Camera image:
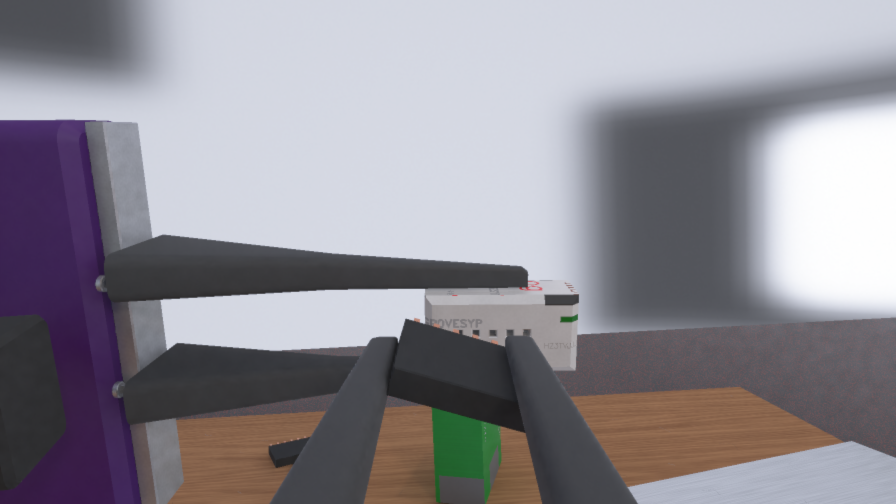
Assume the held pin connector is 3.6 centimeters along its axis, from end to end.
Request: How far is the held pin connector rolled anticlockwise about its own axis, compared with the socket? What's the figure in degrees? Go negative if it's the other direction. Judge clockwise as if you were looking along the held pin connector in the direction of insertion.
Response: -17
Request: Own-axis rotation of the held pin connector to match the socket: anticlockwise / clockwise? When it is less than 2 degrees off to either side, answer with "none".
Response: anticlockwise
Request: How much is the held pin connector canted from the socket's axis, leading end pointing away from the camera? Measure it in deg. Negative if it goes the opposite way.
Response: 0
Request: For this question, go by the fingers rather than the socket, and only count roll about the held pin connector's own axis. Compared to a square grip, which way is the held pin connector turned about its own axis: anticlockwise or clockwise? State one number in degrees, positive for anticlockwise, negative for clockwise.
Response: -17
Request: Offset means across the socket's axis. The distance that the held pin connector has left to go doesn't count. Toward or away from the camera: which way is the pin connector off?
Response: Toward the camera
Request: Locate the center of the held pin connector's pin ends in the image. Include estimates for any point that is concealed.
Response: (465, 334)
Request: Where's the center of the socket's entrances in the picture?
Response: (484, 333)
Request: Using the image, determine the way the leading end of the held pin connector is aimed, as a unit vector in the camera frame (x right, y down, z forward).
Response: [0.00, -0.22, 0.98]
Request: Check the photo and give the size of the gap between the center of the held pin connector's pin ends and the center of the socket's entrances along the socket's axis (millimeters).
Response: 24.7 mm
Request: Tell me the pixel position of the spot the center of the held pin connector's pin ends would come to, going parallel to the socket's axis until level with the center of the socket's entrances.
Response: (462, 304)
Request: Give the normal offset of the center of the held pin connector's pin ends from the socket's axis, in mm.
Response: 11.4 mm
